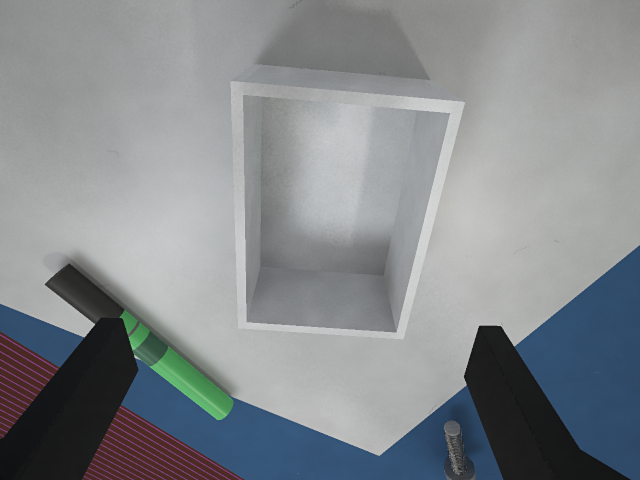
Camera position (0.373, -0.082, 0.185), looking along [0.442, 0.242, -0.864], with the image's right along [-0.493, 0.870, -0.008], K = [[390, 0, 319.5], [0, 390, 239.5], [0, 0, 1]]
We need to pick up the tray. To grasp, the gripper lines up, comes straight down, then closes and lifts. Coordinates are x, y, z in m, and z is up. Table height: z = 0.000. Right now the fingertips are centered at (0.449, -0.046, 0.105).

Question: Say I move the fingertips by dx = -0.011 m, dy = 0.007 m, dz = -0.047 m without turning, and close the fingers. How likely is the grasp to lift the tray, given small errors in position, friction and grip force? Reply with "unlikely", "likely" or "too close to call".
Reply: unlikely

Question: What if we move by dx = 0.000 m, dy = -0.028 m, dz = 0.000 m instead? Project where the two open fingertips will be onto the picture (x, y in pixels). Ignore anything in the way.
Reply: (29, 308) and (390, 315)

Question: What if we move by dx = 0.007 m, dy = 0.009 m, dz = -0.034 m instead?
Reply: (188, 299) and (448, 304)

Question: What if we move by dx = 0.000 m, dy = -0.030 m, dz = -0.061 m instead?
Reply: (122, 206) and (363, 211)
